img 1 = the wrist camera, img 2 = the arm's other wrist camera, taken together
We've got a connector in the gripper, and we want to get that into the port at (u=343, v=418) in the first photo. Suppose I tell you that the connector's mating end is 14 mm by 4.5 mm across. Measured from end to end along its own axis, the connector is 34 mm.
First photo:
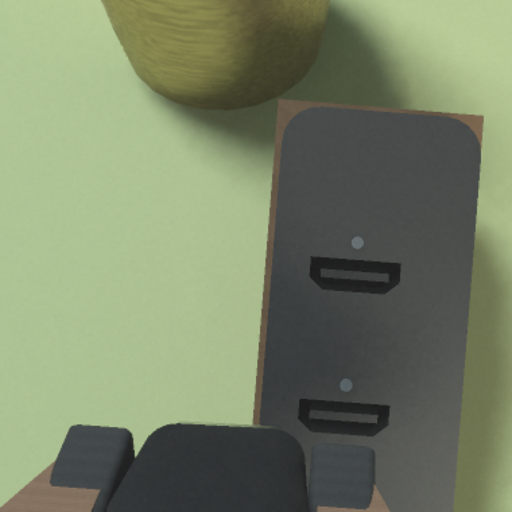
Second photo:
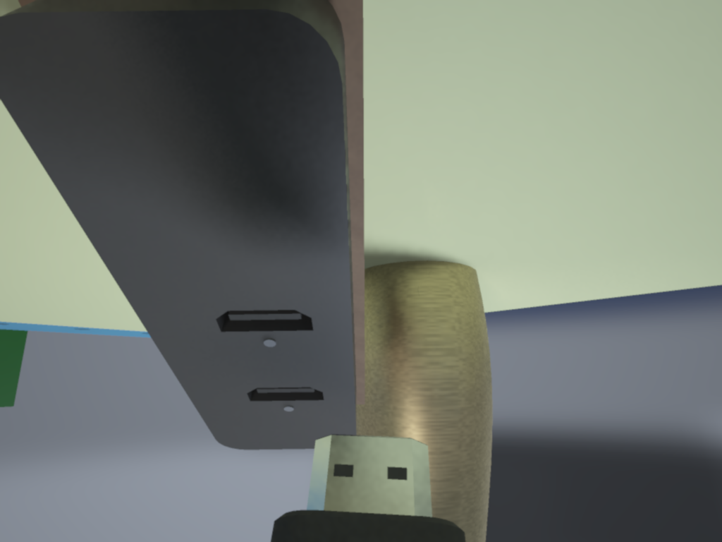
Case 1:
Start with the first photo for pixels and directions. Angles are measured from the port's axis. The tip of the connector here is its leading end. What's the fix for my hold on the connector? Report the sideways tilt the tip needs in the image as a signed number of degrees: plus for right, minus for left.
4°
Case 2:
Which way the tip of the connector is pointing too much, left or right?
It points too much to the left.
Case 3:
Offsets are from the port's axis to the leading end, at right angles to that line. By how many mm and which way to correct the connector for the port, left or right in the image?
16.2 mm right
